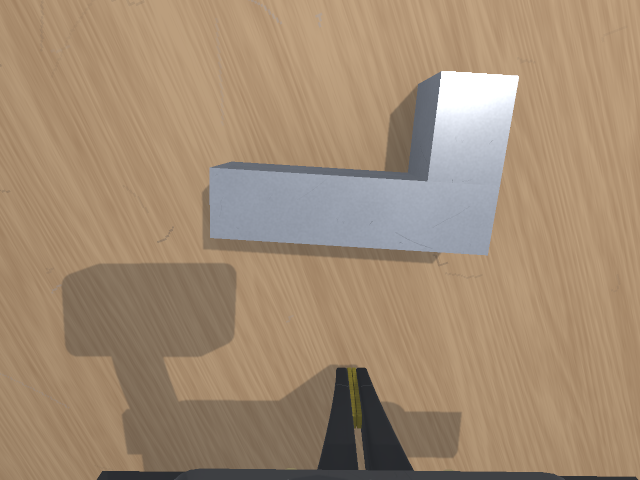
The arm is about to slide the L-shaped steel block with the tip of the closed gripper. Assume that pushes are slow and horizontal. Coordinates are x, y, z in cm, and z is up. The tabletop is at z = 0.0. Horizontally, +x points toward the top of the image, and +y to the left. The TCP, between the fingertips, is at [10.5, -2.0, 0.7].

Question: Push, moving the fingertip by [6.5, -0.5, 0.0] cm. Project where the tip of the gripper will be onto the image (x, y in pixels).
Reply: [372, 197]

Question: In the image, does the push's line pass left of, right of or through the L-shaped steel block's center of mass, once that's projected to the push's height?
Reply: Through it

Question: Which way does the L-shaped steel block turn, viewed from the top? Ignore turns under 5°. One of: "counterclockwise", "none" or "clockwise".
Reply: none

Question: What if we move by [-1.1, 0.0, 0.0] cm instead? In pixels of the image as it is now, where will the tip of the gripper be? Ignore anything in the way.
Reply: [350, 399]

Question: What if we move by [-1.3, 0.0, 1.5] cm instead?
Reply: [353, 431]

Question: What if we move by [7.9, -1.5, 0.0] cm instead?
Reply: [402, 152]
